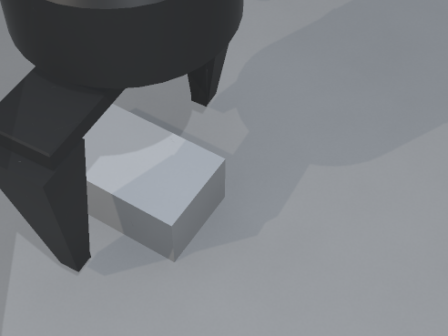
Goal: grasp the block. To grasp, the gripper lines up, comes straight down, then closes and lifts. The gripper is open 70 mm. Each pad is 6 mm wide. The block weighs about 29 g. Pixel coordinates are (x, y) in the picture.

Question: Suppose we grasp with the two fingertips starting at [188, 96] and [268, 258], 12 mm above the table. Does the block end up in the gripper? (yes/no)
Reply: no
